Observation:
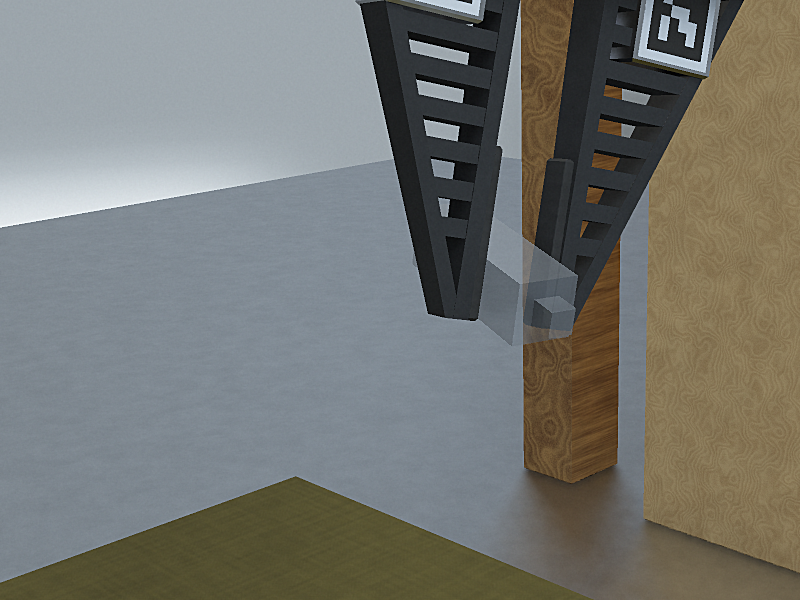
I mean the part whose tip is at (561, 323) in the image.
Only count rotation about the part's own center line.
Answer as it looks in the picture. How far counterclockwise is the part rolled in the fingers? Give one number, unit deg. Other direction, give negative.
14

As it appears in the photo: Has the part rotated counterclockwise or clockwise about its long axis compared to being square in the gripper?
counterclockwise
